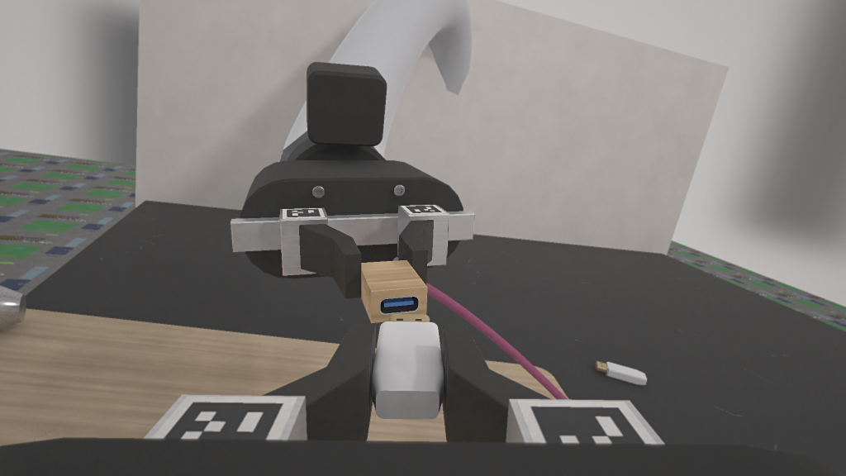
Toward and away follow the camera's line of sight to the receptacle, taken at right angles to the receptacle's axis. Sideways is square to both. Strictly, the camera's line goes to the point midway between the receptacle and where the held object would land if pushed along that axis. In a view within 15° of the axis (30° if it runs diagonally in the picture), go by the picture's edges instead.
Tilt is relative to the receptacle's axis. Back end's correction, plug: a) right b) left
a
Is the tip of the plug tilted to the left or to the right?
The tip is tilted to the right.
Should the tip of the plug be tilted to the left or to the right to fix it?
The tip should be tilted to the left.
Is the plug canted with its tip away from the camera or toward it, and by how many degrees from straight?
Tip away from the camera, 11°
